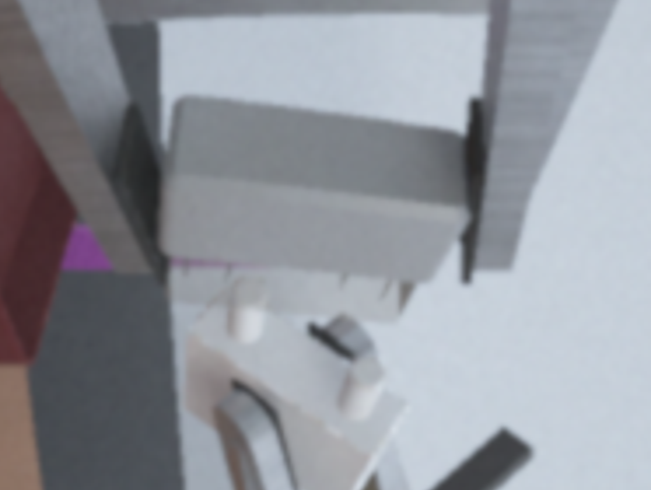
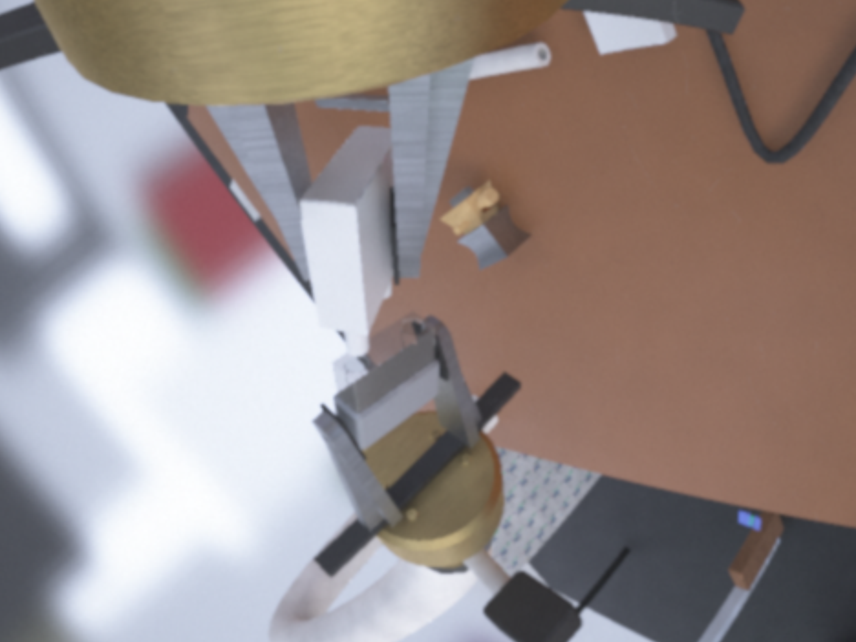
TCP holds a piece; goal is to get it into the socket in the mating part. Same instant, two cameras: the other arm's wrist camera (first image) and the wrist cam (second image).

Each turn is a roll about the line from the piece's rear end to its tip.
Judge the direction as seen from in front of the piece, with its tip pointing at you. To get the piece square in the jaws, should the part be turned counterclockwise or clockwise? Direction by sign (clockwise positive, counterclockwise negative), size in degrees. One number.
14
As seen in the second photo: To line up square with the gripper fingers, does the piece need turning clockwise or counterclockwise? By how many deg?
14° counterclockwise
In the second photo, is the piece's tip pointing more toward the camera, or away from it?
away
